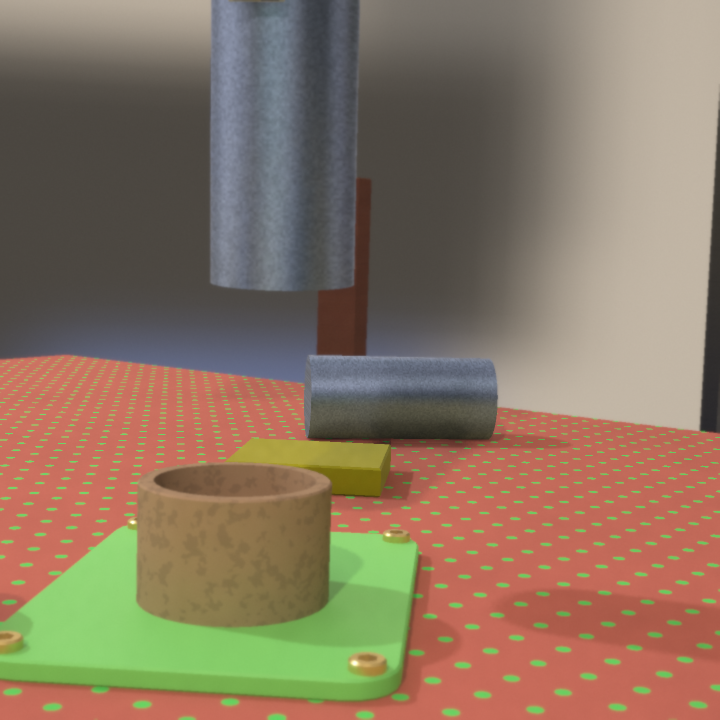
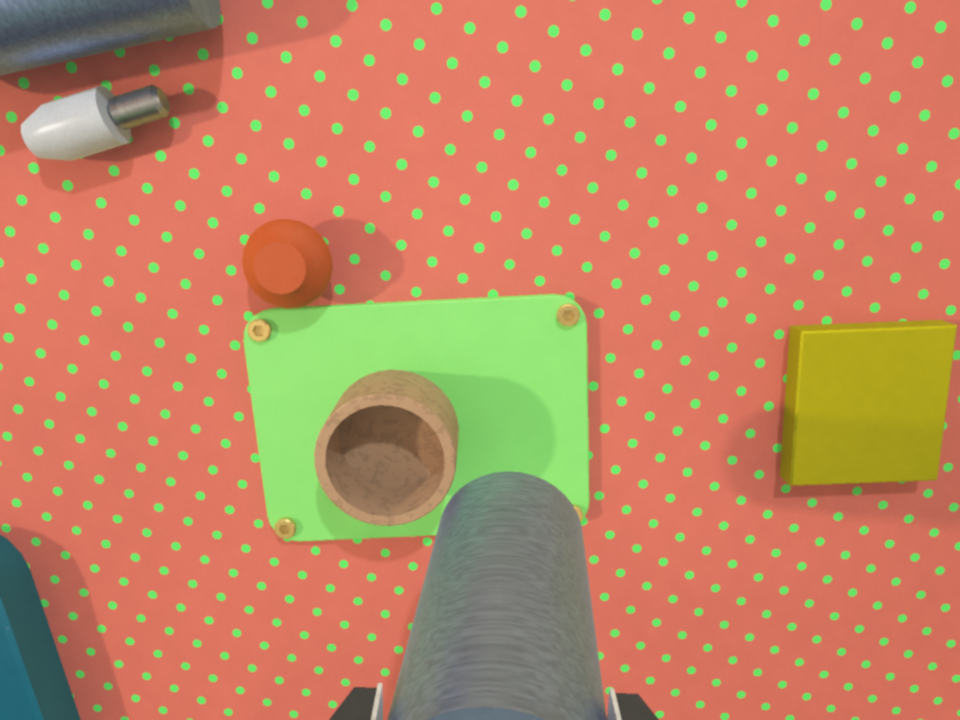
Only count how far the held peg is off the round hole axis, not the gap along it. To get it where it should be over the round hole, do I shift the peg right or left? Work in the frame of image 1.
left
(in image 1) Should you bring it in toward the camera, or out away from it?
In toward the camera
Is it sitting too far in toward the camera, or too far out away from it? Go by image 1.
Too far out away from it
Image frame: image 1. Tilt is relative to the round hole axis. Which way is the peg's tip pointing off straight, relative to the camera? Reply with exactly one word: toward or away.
away
